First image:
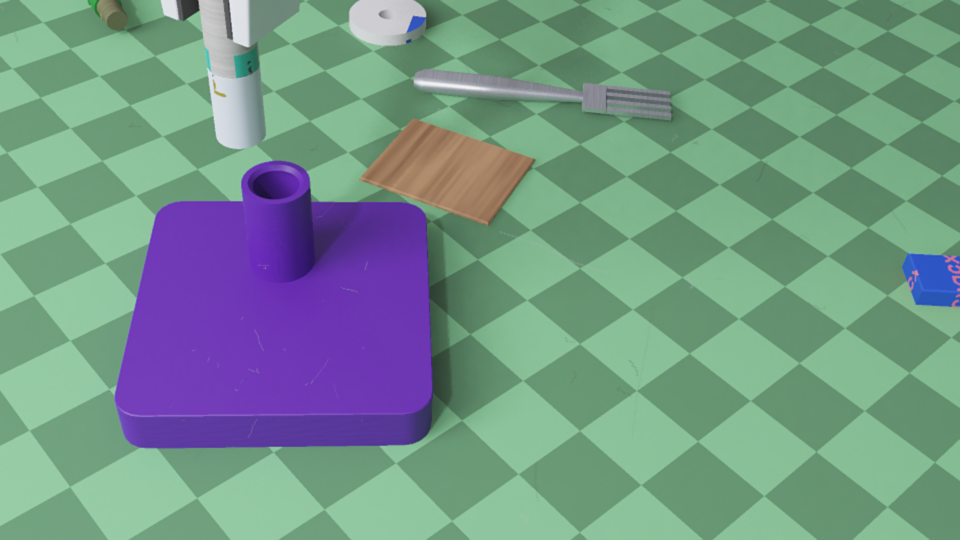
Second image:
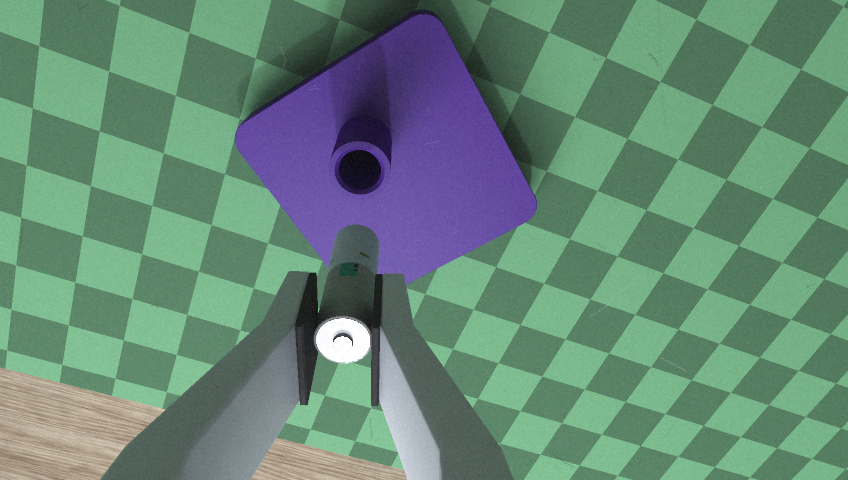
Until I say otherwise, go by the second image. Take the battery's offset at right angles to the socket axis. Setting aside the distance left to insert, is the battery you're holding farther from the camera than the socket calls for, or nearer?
Farther
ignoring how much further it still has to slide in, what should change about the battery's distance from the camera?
make it closer
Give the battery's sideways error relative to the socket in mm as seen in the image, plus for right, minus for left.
+2.8 mm
